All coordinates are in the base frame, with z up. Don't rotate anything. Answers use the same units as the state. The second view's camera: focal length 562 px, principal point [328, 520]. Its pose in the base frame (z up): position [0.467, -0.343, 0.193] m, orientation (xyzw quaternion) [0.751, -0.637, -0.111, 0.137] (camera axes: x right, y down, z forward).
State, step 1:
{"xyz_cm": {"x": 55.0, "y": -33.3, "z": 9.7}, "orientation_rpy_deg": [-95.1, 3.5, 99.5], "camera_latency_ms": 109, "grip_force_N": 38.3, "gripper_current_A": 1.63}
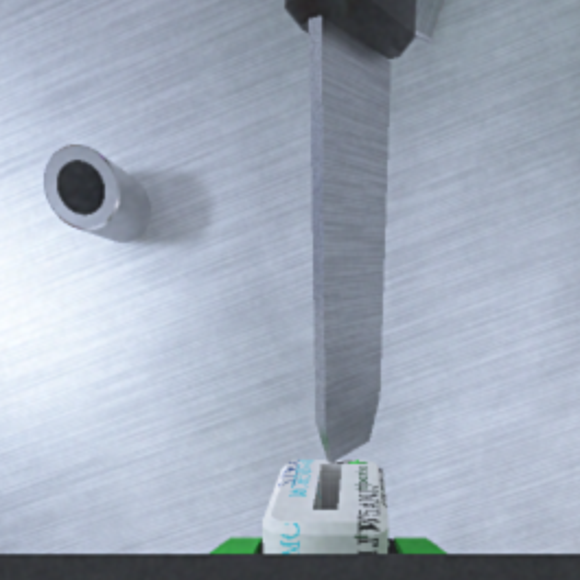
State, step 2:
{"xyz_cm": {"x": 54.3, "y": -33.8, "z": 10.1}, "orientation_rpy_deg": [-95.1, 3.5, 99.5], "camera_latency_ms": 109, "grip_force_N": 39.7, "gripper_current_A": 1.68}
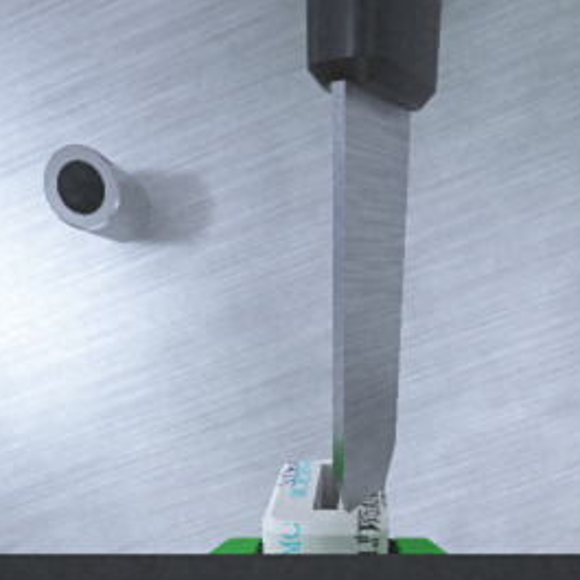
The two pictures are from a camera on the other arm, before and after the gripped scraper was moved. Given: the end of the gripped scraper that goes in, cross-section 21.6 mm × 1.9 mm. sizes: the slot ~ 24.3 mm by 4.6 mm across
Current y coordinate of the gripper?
-33.8 cm
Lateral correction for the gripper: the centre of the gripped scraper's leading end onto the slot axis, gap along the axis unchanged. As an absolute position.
{"x": 54.2, "y": -33.1, "z": 9.4}
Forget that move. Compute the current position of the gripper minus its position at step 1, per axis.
{"x": -0.7, "y": -0.5, "z": 0.4}
